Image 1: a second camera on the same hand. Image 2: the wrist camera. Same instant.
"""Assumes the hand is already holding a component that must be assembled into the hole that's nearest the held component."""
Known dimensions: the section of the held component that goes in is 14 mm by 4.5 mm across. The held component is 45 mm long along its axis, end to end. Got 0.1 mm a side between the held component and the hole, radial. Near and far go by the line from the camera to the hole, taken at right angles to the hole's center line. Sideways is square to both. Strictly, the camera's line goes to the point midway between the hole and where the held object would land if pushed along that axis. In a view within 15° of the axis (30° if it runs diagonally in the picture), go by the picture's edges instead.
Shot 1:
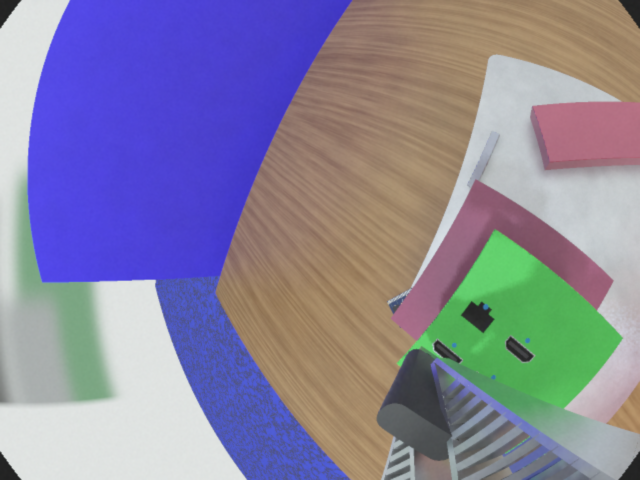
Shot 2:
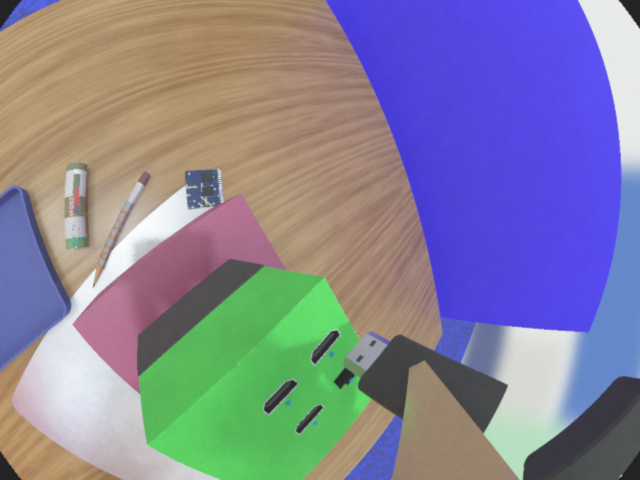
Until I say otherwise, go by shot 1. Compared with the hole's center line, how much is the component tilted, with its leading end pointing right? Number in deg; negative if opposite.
-9
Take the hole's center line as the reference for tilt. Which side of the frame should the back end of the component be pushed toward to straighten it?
Left
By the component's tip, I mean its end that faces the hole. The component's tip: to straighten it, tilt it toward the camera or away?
Toward, by 9°.
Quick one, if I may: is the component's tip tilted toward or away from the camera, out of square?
Away
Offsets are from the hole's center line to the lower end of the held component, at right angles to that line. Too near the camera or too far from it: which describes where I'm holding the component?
Too near the camera.
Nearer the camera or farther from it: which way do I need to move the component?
Farther from it.
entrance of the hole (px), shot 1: (446, 353)
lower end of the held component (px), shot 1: (432, 360)
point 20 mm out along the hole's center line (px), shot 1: (434, 376)
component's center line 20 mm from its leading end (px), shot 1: (429, 383)
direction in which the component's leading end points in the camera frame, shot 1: [0.47, 0.12, 0.87]
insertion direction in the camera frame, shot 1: [0.65, 0.02, 0.76]
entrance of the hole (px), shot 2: (324, 345)
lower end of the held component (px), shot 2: (357, 347)
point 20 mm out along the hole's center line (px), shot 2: (372, 365)
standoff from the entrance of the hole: 11.7 mm
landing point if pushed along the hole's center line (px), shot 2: (331, 337)
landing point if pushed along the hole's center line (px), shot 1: (439, 348)
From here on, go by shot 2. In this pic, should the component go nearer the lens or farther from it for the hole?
Nearer
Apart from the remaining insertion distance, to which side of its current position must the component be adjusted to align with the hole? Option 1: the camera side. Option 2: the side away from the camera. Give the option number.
1
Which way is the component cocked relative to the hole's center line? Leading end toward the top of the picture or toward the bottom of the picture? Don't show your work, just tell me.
up
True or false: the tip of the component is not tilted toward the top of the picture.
False
